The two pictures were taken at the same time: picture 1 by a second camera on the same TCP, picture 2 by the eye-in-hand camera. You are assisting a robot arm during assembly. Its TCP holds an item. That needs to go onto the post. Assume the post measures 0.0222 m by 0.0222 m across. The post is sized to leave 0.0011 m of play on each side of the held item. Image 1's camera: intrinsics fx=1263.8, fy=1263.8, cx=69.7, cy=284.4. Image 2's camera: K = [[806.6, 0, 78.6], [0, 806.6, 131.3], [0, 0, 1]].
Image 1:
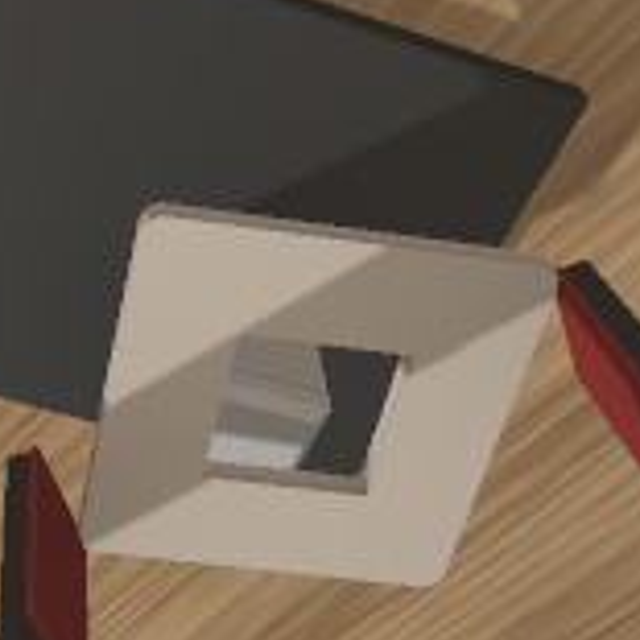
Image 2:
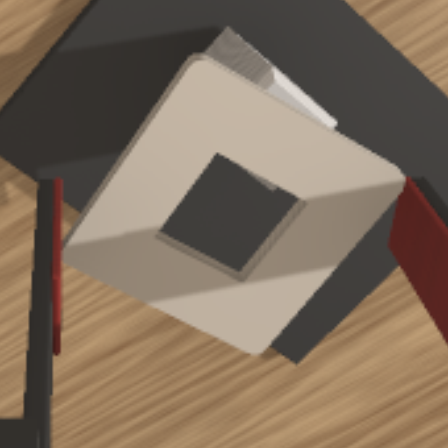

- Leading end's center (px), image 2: (226, 210)
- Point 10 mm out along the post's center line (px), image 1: (243, 496)
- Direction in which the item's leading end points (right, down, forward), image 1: [-0.02, -0.49, 0.87]
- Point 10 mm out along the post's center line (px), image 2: (289, 150)
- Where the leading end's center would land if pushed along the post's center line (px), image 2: (216, 192)
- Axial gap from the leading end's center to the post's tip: 9.2 mm
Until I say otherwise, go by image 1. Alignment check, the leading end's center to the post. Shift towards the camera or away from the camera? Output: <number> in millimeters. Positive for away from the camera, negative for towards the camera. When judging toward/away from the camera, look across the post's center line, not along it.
+16.3
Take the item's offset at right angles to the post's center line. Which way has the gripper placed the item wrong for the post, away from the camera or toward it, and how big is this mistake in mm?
Toward the camera, 16.3 mm.
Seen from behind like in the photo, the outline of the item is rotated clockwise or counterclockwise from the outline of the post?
counterclockwise
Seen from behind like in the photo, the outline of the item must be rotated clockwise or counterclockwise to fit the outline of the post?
clockwise
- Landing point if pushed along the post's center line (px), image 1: (292, 361)
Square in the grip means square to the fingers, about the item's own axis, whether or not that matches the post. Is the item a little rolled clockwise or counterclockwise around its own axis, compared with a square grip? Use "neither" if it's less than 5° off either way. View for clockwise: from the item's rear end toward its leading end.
Clockwise
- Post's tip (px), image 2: (275, 134)
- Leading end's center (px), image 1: (300, 400)
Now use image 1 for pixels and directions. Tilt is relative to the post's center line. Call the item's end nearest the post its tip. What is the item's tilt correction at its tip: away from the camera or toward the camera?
The tip needs 4° toward the camera.
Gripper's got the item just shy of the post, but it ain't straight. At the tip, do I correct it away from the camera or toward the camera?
Toward
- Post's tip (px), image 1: (238, 451)
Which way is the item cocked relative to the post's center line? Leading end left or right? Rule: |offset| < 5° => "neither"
neither
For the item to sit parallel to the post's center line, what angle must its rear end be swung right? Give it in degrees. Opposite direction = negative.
-4
